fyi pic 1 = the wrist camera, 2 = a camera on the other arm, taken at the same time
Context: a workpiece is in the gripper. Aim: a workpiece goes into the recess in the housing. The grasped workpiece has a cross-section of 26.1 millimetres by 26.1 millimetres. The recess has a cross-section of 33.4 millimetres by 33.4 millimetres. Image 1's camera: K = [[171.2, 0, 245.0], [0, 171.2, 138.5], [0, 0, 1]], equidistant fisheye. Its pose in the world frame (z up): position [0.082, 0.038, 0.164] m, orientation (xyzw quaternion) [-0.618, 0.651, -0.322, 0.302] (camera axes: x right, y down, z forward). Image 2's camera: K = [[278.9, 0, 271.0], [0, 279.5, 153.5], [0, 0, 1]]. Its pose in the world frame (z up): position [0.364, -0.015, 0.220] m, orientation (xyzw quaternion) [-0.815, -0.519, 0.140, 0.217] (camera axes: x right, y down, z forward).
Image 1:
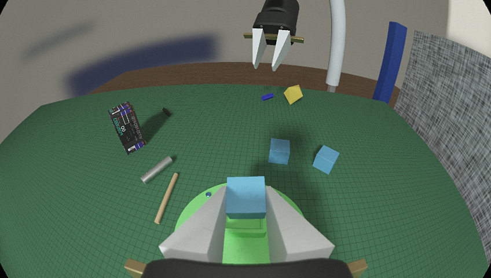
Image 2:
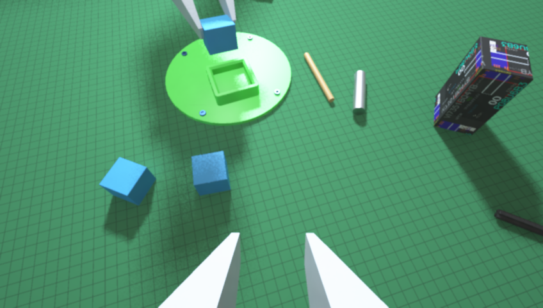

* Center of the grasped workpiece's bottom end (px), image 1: x=247, y=203
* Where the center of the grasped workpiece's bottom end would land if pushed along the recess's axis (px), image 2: x=225, y=70
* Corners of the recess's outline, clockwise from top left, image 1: x=226, y=196, x=260, y=197, x=260, y=227, x=223, y=226
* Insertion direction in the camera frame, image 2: [0.00, 0.50, 0.87]

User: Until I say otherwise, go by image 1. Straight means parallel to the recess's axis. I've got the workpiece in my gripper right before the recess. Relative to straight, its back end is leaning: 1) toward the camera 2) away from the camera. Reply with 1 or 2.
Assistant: 1

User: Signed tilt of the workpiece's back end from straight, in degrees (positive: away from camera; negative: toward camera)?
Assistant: -15°
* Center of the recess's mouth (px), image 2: x=231, y=75
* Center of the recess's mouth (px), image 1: x=242, y=211
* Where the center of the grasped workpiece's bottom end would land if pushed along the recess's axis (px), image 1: x=246, y=219
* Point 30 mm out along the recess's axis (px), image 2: x=227, y=50
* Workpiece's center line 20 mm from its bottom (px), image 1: x=245, y=195

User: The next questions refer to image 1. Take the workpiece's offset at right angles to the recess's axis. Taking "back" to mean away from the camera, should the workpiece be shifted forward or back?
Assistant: back
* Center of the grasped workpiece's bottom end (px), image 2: x=220, y=46

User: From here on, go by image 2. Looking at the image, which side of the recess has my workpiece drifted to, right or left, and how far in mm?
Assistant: Left, 5 mm

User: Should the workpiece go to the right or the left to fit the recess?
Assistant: It should go to the right.
